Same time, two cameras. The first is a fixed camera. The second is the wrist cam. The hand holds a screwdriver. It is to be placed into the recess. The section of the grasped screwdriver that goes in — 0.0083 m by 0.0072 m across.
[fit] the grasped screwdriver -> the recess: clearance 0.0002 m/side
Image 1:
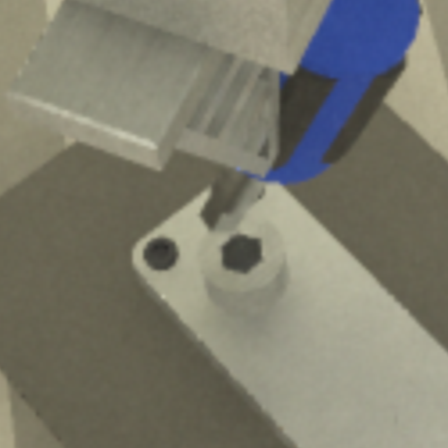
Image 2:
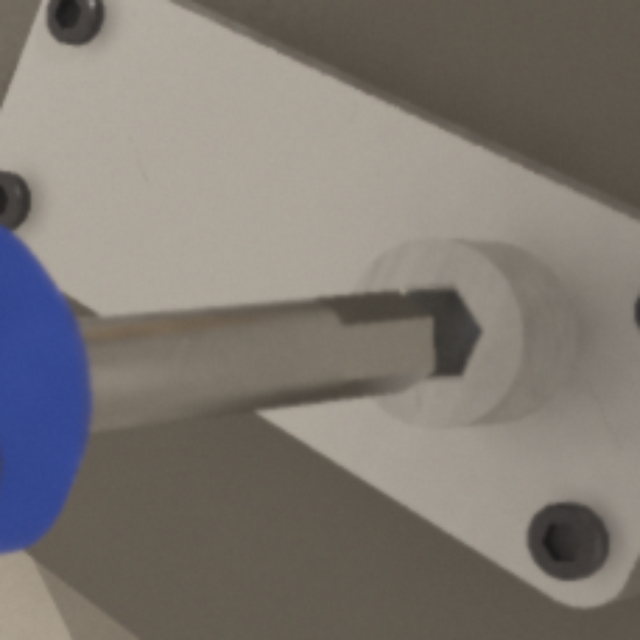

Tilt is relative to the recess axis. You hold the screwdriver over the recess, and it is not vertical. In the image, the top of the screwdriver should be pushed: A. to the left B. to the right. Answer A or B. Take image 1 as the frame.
A
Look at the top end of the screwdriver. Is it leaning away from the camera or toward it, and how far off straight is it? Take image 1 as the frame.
Toward the camera, 7 degrees
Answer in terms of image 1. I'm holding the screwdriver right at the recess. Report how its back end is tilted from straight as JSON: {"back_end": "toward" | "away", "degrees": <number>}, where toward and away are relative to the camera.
{"back_end": "toward", "degrees": 7}
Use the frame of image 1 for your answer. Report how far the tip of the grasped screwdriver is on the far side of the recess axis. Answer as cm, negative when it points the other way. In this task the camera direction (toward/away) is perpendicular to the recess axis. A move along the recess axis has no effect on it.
0.2
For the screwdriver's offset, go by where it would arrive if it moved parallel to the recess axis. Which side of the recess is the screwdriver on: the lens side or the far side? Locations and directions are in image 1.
the far side
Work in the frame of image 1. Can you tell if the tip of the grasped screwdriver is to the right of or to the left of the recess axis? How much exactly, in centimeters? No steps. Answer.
left, 0.3 cm
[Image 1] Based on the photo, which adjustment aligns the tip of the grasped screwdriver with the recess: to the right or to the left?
right
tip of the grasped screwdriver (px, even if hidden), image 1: (220,216)
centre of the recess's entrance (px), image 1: (241,252)
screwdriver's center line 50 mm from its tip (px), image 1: (290,92)
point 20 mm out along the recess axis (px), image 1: (232,203)
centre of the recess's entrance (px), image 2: (431,333)
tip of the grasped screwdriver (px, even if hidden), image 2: (404,340)
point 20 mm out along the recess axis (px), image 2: (313,334)
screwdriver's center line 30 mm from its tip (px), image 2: (105,372)
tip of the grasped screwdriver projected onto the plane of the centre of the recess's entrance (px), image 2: (468,339)
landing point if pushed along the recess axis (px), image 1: (225,244)
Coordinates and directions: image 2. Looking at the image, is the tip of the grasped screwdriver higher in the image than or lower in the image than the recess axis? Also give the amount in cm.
lower, 0.1 cm
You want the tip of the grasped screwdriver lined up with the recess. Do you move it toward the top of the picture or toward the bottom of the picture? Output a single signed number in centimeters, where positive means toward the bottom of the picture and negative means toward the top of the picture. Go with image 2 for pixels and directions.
-0.1
